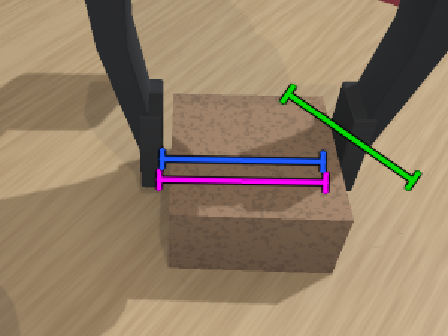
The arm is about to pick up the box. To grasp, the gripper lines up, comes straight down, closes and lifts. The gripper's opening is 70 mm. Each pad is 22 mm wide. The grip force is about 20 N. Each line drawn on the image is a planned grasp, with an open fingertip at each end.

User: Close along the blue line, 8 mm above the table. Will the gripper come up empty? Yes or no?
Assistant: No
